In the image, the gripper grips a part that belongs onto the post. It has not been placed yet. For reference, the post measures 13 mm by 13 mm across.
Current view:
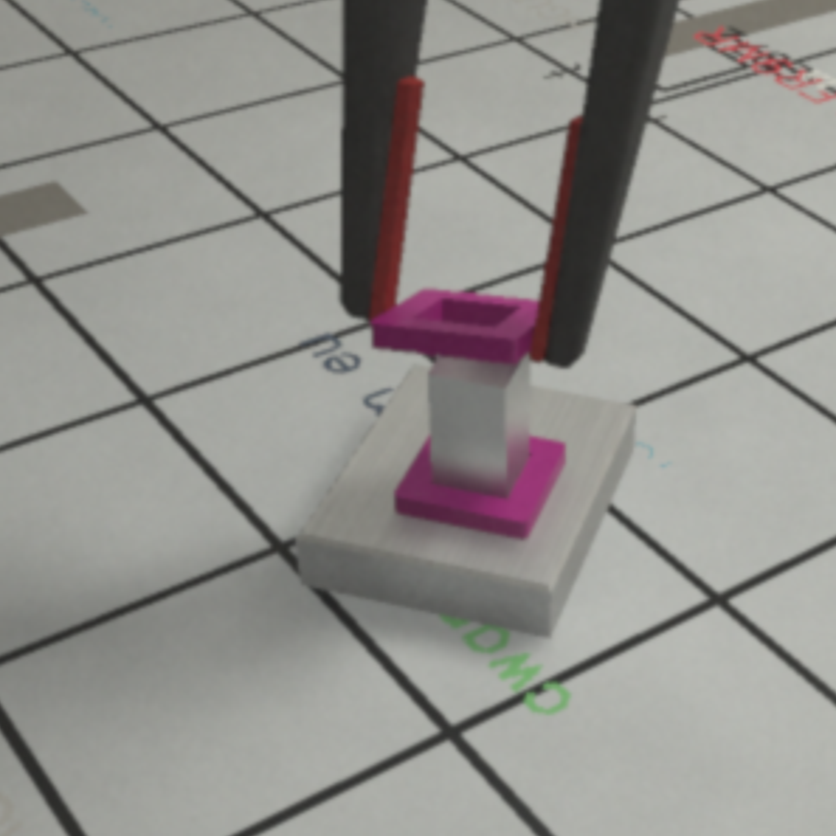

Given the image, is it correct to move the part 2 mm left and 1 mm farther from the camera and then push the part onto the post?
No. That move goes the wrong way. Tilt the part's top 16 degrees closer to the camera, pivoting on its leading end. Move the part 2 mm right and 1 mm farther from the camera. Then push it straight on.
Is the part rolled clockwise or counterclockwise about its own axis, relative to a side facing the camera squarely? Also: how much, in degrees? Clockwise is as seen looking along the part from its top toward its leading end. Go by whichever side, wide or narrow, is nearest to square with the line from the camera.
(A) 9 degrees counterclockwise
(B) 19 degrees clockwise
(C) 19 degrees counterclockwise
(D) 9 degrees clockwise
B
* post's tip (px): (479, 360)
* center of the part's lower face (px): (467, 337)
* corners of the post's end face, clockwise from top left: (454, 332), (530, 346), (505, 389), (427, 374)
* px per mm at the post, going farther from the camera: 3.4
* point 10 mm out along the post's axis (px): (478, 305)
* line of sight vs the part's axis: 74 degrees
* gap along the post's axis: 5 mm
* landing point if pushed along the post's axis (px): (468, 364)
